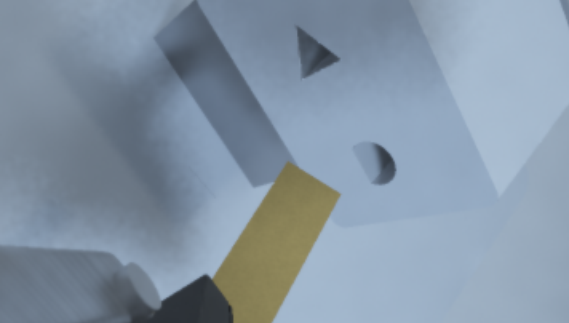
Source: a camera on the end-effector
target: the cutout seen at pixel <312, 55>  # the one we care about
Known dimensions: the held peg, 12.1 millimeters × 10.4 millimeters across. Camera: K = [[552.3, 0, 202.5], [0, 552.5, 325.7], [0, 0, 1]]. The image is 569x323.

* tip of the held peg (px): [306, 188]
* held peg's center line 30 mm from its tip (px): [242, 297]
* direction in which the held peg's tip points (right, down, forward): [0.46, -0.74, 0.49]
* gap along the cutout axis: 31.0 mm
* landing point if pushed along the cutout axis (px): [389, 101]
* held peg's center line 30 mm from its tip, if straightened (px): [210, 291]

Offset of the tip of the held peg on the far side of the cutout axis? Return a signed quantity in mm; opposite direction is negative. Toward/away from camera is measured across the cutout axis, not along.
-7.6

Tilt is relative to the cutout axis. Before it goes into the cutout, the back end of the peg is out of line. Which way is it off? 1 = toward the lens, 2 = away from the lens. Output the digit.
1

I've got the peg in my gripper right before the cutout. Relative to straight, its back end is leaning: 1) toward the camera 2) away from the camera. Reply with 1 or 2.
1

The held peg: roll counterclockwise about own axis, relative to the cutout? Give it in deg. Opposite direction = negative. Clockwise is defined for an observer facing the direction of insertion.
-1
